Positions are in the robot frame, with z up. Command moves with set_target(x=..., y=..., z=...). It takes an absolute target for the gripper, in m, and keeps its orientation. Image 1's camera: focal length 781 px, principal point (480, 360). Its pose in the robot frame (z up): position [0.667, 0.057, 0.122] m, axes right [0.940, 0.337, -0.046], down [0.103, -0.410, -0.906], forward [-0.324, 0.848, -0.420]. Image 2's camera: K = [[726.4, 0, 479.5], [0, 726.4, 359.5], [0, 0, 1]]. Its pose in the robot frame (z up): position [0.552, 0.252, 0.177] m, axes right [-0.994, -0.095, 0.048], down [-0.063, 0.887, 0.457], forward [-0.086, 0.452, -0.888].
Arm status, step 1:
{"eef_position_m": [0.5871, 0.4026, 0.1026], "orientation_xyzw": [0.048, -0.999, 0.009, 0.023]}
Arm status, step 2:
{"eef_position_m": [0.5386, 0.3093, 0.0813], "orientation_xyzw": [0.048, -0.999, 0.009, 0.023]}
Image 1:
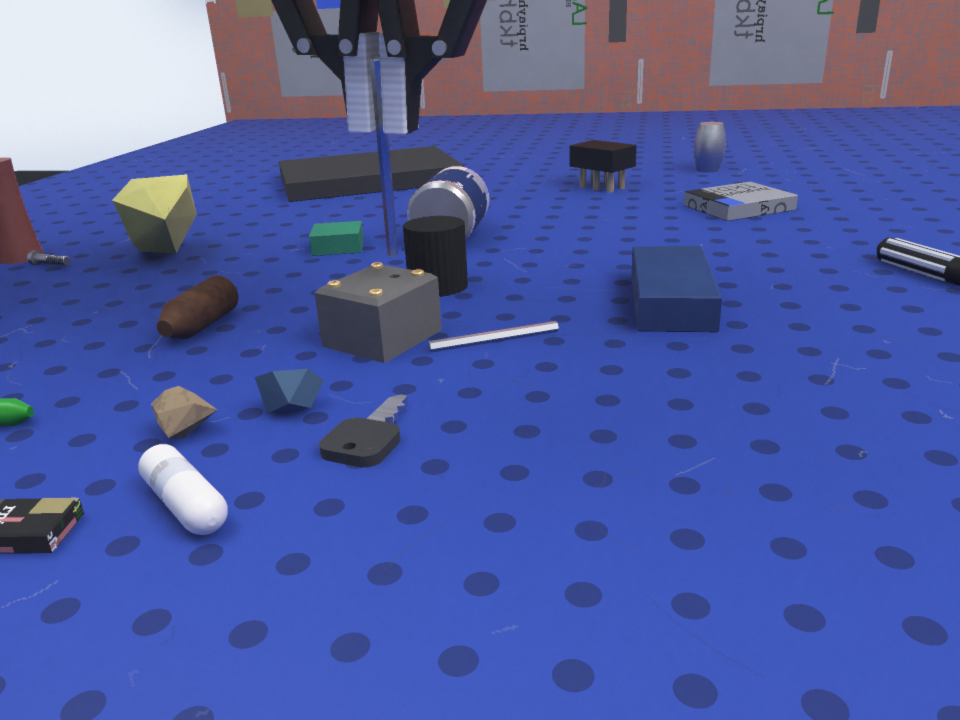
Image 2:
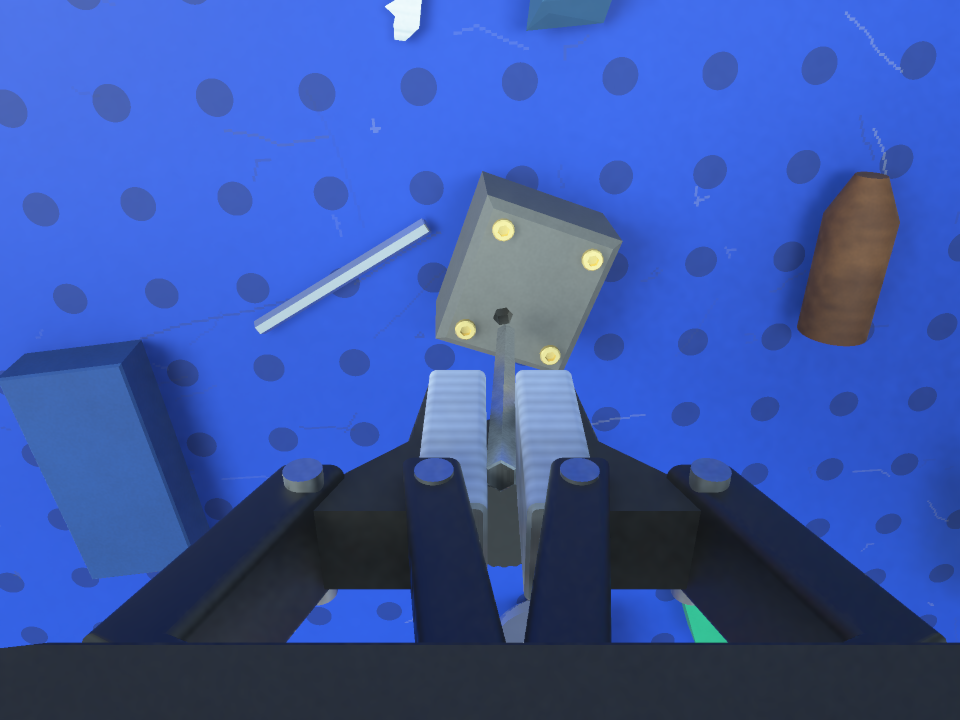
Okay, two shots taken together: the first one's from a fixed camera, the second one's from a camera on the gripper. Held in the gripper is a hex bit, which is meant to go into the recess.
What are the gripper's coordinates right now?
[0.5386, 0.3093, 0.0813]

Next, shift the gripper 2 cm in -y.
set_target(x=0.5386, y=0.2893, z=0.0813)

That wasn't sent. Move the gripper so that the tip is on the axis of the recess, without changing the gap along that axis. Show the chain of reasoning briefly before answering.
Now at [0.5386, 0.3093, 0.0813]
Move by [0.0000, -0.0001, 0.0000]
x: 0.5386 + 0.0000 = 0.5386
y: 0.3093 - 0.0001 = 0.3092
z: 0.0813 + 0.0000 = 0.0813
Answer: set_target(x=0.5386, y=0.3092, z=0.0813)
